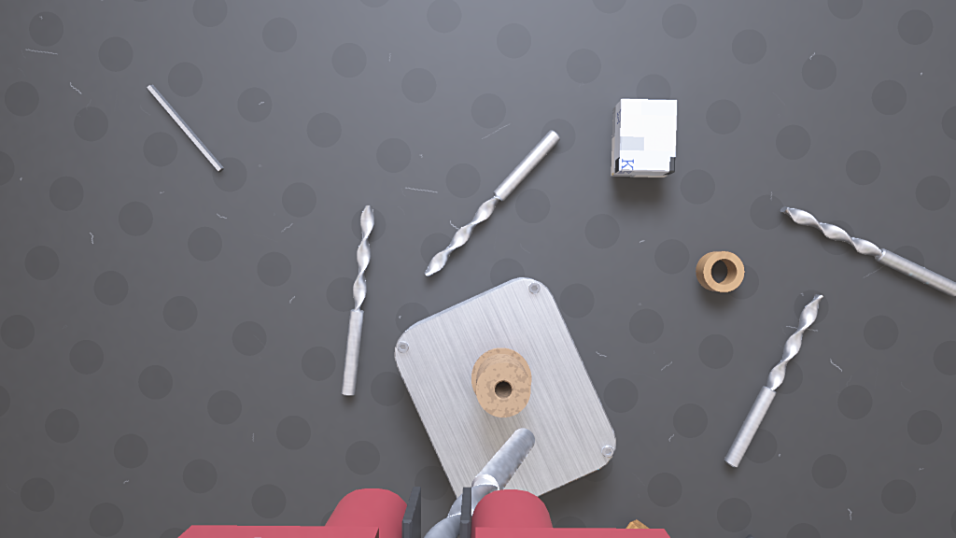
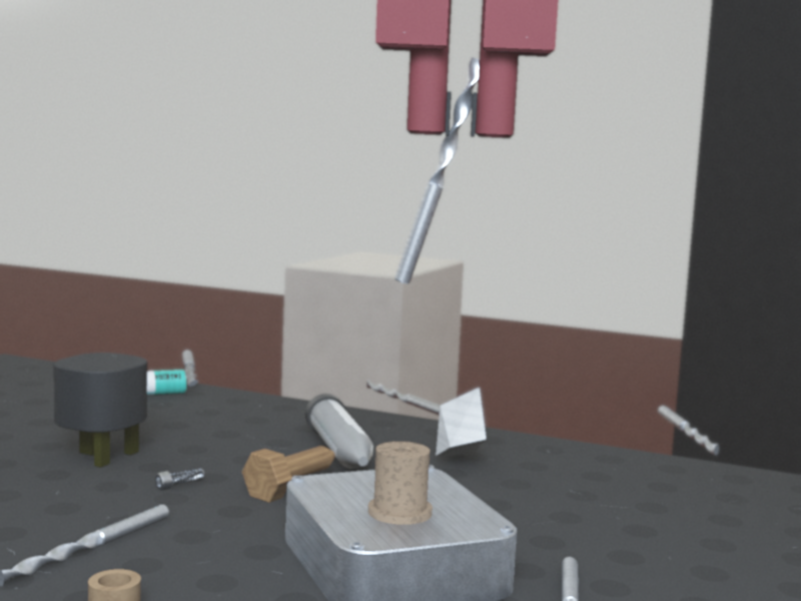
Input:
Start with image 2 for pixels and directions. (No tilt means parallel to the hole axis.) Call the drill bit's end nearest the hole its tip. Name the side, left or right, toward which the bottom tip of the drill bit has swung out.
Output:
left

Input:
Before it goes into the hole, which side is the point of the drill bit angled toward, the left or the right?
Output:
It's angled toward the left.

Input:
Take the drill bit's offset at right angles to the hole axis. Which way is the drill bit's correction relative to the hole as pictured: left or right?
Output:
Right

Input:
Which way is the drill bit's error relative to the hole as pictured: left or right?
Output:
Left

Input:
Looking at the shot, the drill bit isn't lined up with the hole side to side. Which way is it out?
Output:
Left
